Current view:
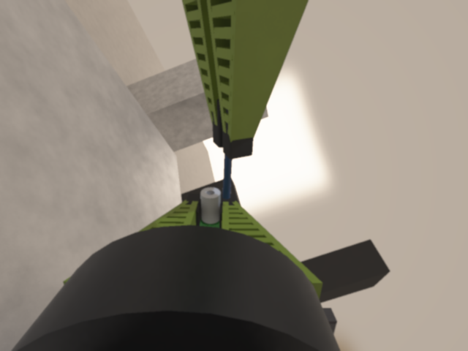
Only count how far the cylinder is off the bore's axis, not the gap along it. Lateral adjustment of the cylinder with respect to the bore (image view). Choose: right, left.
Left
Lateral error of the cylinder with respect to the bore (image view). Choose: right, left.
Right
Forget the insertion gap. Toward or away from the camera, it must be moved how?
Away from the camera
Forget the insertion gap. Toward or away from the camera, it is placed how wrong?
Too much toward the camera
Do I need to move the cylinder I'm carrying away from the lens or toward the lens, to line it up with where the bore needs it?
I need to move it away from the lens.
